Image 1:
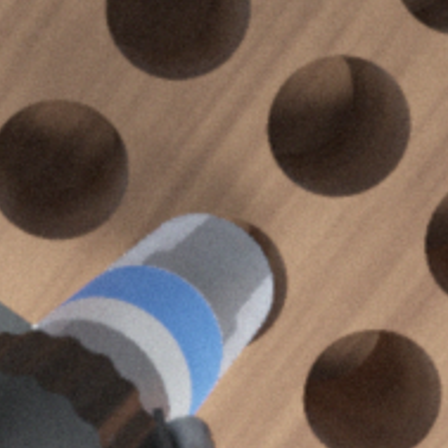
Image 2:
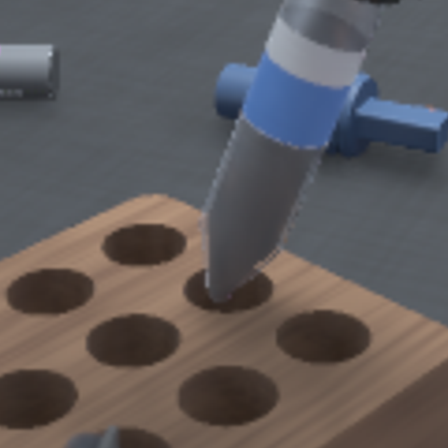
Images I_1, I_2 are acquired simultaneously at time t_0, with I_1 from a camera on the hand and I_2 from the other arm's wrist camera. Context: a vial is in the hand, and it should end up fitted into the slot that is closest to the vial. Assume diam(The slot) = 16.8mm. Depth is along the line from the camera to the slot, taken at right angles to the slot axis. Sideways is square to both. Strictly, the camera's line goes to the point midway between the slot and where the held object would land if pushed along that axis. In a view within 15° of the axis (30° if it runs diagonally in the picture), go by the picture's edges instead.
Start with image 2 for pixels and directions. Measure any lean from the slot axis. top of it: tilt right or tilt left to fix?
left
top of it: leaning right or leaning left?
right
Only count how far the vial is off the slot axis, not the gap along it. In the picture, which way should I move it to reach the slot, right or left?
right
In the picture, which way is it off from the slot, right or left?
left
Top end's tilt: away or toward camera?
toward
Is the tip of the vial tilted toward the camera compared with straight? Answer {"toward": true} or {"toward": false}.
{"toward": false}
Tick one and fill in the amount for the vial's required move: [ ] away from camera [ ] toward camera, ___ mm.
Away from camera, 3.7 mm
